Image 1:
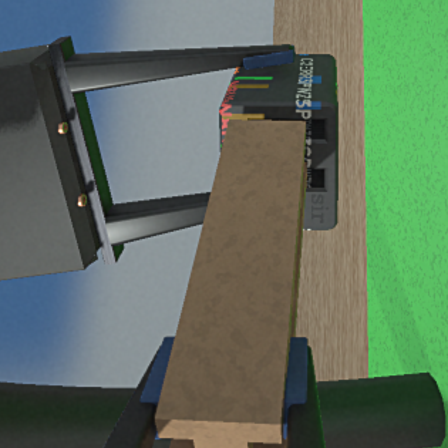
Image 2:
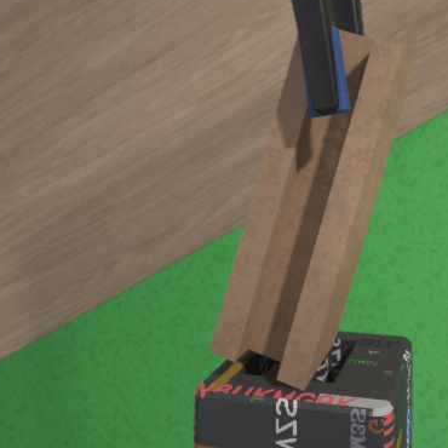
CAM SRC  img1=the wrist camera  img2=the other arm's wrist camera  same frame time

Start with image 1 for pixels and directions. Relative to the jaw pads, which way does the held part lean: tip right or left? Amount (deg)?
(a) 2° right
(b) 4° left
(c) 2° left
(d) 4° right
a

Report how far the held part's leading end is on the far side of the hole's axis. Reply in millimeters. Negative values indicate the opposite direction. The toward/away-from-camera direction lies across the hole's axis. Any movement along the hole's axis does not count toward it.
-3.6

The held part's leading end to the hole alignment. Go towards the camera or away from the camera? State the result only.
Away

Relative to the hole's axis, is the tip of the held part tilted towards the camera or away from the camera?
Towards

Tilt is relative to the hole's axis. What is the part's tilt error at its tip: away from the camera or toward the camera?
The tip is off by 16° toward the camera.

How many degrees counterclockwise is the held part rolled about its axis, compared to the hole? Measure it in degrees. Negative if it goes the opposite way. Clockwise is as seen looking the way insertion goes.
0
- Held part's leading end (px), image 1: (268, 149)
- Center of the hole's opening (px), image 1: (287, 155)
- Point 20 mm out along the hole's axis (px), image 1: (284, 186)
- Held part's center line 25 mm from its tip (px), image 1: (260, 207)
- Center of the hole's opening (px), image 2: (300, 353)
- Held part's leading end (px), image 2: (276, 346)
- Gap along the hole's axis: 4.3 mm
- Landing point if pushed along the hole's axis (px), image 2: (276, 362)
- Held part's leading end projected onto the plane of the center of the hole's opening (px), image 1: (270, 143)
